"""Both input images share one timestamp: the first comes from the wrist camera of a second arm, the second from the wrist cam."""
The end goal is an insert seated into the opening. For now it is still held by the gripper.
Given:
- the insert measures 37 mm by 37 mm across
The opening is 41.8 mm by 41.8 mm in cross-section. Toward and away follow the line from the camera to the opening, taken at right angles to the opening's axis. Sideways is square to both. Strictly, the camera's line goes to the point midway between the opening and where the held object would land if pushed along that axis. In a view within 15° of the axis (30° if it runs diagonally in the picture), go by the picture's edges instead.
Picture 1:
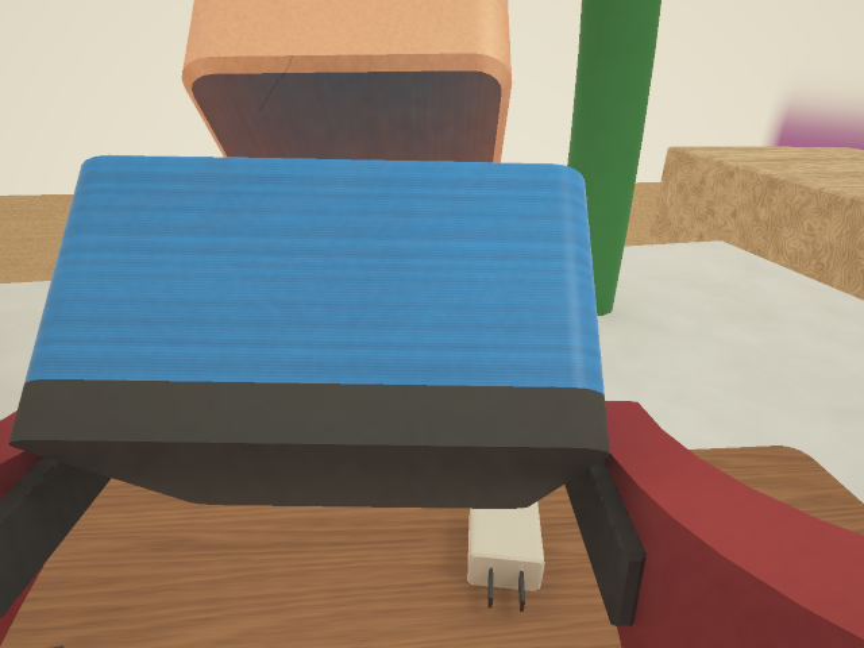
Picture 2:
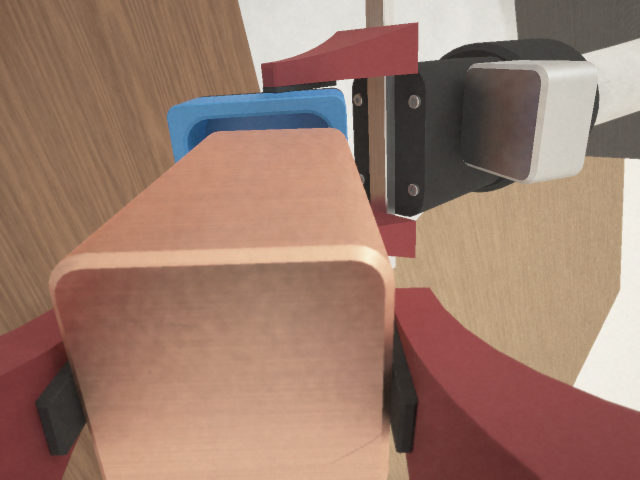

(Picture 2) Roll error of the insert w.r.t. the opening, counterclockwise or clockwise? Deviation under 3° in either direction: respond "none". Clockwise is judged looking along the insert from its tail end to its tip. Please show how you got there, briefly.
Across its tip, its midline runs from (215, 200) to (343, 196)
Matched to the opening, that would run from (215, 202) to (343, 194)
So it's rolled about 2° clockwise
Final answer: none
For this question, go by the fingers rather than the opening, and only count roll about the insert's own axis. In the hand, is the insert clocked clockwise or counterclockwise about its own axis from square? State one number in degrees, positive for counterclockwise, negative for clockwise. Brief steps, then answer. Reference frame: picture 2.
Across its tip, its midline runs from (215, 200) to (343, 196)
Square in the fingers, that would run from (214, 198) to (343, 198)
So it's rolled about 2° counterclockwise
Final answer: 2
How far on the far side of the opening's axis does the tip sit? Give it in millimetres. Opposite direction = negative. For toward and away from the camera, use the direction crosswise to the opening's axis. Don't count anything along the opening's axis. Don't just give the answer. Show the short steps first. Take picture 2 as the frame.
Picture 2: tip at (279, 198), opening at (264, 188)
Picture 1: tip at (362, 164), opening at (356, 273)
Let g be the gap along the axis, d the offset away from picture 2's camera, and s the offset to the right in picture 2
s ≈ 5.0 mm
In picture 2 it looks 0.4 mm out along the axis: 0.31 g + 0.95 d - 0.06 s = 0.4
In picture 1 it looks 14.4 mm out along the axis: 0.9 g - 0.26 d + 0.36 s = 14.4
Solving: g = 13.0 mm, d = -3.5 mm
Final answer: -3.5
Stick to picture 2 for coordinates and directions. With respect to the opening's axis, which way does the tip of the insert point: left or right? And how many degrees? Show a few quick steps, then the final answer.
Tip at (279, 198)
50 mm back along its center line: (259, 286)
If it were straight, that would be at (246, 284)
The difference has a component of 12.2 px right
At about 5.9 px/mm, that's 12.2 / 5.9 = 2.1 mm
Its tail end leans asin(2.1 / 50) = 2° that way, so its tip points left
Final answer: left, 2°
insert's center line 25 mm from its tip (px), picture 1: (368, 17)
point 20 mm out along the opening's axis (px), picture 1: (363, 150)
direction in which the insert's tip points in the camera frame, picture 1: [0.00, 0.94, -0.33]
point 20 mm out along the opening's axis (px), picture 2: (253, 210)
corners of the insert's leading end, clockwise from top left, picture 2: (207, 135), (342, 131), (344, 254), (222, 258)
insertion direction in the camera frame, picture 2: [0.03, -0.38, 0.93]
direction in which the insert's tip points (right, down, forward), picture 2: [-0.01, -0.38, 0.92]
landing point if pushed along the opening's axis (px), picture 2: (284, 185)
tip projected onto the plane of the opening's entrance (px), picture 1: (356, 252)
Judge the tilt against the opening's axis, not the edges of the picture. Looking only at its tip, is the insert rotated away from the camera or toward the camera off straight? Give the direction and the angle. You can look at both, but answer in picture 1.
Away from the camera, 2°
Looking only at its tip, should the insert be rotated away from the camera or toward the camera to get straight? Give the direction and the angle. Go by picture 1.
Toward the camera, 2°
